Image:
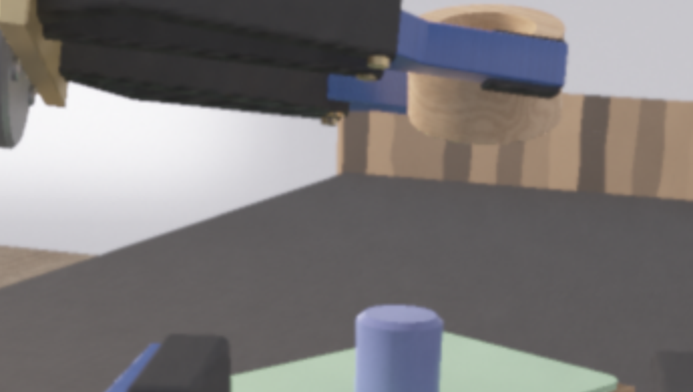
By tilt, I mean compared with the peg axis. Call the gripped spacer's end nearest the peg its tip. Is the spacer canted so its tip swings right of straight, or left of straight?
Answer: Right
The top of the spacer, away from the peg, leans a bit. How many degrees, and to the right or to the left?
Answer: 3° to the left
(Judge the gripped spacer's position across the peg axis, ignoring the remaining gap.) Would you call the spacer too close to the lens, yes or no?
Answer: Yes
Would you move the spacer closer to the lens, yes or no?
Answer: No
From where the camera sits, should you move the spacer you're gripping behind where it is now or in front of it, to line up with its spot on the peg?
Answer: Behind
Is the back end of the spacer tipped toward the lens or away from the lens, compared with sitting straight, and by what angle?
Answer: Toward the lens, 16°
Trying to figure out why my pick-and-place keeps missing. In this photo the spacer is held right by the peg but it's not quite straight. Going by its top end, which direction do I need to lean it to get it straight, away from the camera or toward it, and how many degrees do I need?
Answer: Away from the camera, 16°
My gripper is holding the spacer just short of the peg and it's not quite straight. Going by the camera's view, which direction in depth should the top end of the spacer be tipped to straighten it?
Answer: Away from the camera
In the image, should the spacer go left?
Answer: Yes
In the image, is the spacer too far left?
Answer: No
